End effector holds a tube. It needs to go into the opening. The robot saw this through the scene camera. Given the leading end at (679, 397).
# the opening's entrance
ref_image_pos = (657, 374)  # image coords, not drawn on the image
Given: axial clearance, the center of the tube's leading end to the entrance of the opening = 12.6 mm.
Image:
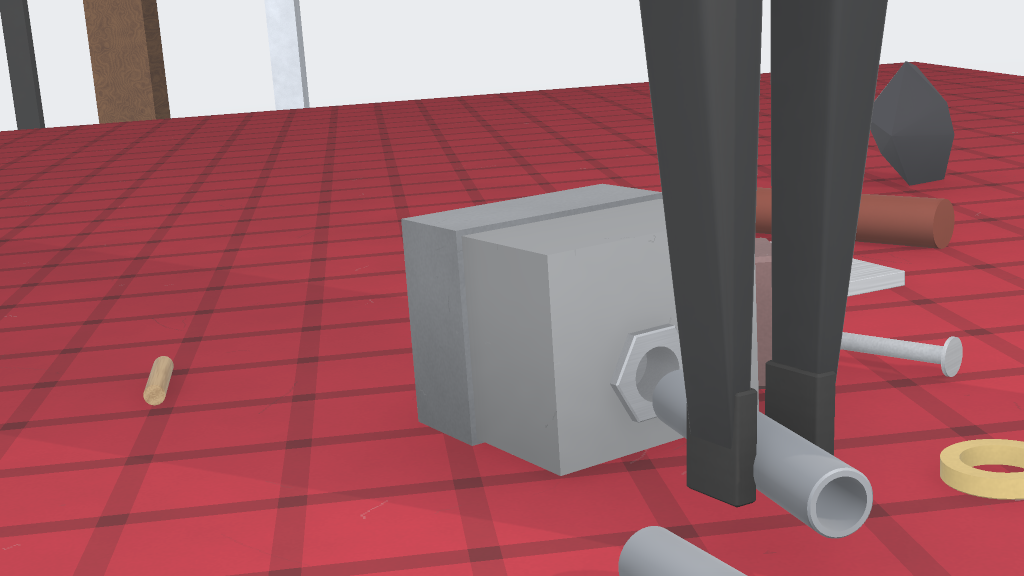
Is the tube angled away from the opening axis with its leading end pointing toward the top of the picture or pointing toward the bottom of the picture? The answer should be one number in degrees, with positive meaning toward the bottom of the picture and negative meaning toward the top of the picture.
-7
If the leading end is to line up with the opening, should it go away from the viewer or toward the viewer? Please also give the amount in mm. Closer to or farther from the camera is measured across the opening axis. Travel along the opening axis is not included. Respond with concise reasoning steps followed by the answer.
Leading end at (679, 397), opening at (657, 374)
Gap along the axis ≈ 12.6 mm
Pushed straight in, it lands at (640, 385)
Its miss has a component of 13.4 px toward the viewer
Scale that way ≈ 3.48 px/mm
Offset = 13.4 / 3.48 = 3.9 mm
Answer: Away, 3.9 mm
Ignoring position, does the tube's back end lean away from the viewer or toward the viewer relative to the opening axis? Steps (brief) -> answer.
Leading end at (679, 397)
50 mm back along its center line: (798, 475)
If it were straight, that would be at (867, 459)
The difference has a component of 50.6 px toward the viewer
At about 3.8 px/mm, that's 50.6 / 3.8 = 13.3 mm
Its back end leans asin(13.3 / 50) = 15° that way, so its leading end points away from the viewer
Answer: Toward
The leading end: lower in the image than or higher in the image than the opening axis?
Lower
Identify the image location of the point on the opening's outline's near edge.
(637, 367)
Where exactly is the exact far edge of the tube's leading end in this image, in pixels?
(703, 406)
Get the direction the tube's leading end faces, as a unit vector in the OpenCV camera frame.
[-0.29, -0.19, 0.94]
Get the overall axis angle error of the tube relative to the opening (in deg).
17 deg
